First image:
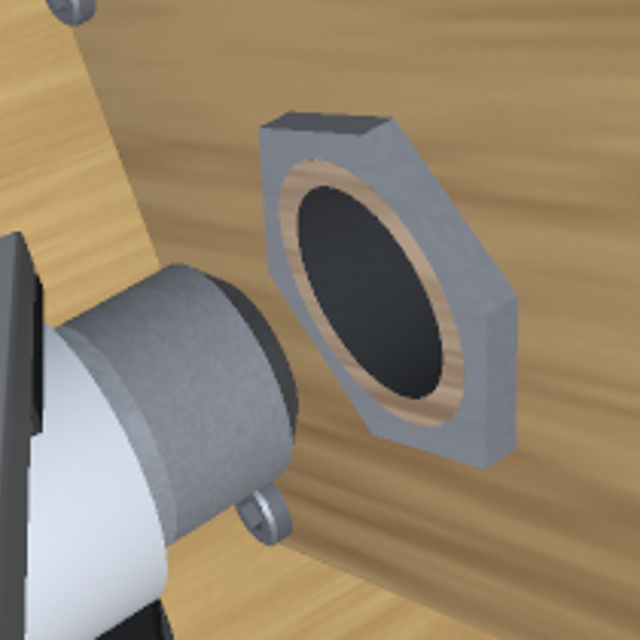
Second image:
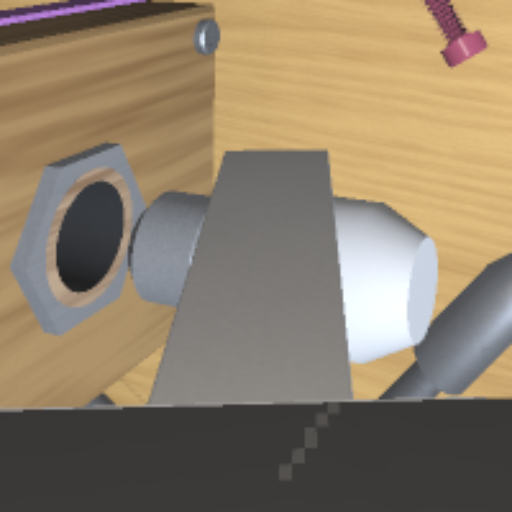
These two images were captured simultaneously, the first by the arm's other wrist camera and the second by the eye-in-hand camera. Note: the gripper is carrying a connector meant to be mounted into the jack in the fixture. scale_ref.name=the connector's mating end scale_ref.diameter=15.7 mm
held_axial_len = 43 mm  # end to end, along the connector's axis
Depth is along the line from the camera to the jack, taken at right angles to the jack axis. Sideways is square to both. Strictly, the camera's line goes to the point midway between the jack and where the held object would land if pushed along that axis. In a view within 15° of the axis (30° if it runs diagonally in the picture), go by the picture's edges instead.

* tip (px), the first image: (249, 353)
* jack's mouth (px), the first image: (367, 291)
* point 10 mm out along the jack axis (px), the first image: (254, 358)
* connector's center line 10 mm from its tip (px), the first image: (129, 424)
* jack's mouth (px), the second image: (91, 235)
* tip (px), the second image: (149, 243)
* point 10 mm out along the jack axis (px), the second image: (147, 245)
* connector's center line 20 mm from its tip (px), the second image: (269, 263)
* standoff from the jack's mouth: 9.7 mm
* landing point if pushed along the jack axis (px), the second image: (96, 233)
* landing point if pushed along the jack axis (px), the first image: (358, 289)

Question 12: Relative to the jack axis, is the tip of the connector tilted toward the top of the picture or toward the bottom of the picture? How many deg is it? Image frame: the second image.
0.3° down

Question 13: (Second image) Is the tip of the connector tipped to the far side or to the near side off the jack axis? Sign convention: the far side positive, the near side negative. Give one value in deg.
-0.3

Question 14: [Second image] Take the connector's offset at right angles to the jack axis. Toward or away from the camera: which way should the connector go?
Toward the camera

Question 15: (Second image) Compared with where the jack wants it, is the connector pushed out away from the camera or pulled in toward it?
Pushed out
